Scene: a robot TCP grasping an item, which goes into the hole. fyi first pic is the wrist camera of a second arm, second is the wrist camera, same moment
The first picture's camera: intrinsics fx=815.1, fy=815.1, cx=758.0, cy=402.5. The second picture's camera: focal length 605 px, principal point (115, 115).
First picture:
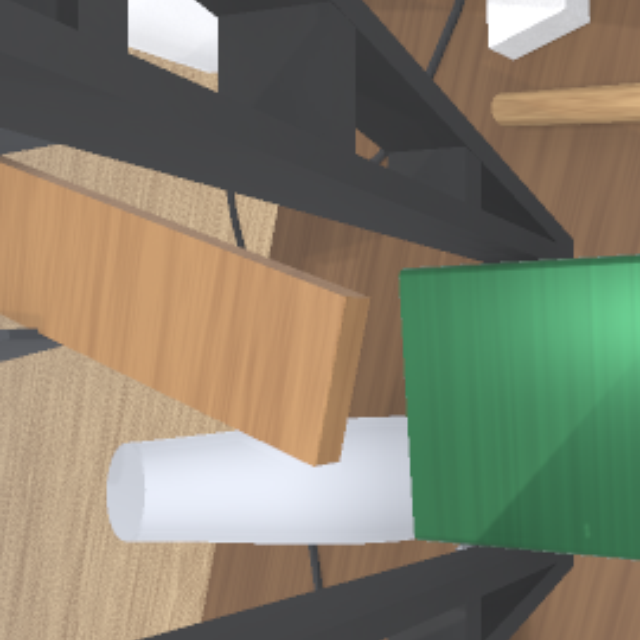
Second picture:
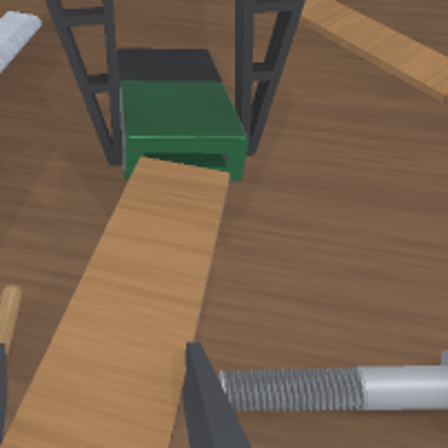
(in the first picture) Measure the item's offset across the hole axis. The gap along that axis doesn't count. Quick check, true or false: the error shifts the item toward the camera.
True
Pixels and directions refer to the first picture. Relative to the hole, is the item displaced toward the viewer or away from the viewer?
Toward the viewer
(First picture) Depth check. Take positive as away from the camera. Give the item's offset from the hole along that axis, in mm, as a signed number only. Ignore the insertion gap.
-5.6
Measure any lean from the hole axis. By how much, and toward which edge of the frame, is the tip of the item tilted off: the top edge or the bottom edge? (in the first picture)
18° toward the bottom edge
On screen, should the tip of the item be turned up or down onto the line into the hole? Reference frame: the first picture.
up
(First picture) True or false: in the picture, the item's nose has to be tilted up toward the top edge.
True
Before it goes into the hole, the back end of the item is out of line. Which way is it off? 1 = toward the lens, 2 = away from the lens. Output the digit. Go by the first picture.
1
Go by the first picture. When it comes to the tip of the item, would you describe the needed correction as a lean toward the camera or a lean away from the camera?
Toward
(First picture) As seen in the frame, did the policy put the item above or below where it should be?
Above
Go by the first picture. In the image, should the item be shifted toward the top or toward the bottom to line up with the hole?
Toward the bottom
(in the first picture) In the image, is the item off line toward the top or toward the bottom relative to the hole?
Toward the top
